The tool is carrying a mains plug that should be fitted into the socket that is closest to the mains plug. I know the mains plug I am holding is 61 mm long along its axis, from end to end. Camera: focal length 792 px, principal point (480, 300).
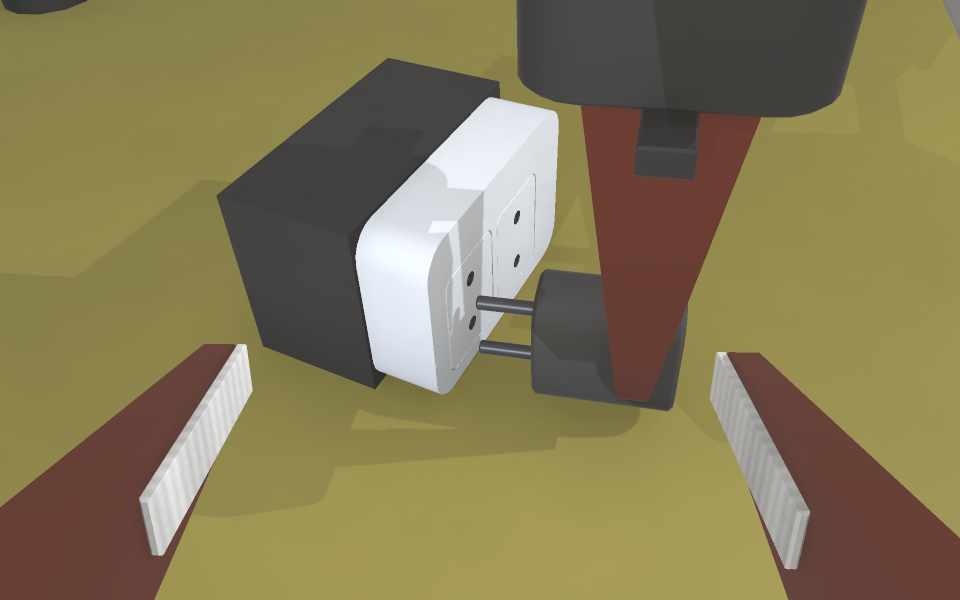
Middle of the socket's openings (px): (471, 301)
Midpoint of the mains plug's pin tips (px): (478, 324)
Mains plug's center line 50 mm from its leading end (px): (643, 344)
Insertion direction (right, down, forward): [-0.89, -0.29, 0.35]
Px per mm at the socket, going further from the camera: 1.1
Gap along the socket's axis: 6.1 mm
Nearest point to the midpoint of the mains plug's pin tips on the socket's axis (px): (488, 306)
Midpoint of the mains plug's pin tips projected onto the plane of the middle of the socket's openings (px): (461, 319)

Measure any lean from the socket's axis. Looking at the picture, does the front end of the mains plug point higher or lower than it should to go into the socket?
lower

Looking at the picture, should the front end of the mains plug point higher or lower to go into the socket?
higher

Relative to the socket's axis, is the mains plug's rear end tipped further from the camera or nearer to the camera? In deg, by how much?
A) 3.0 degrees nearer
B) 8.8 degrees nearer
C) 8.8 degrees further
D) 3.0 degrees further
C

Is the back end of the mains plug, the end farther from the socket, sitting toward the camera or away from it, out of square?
Away from it

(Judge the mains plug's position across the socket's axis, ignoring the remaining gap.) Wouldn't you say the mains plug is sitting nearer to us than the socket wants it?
Yes

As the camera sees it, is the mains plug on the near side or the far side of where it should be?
the near side
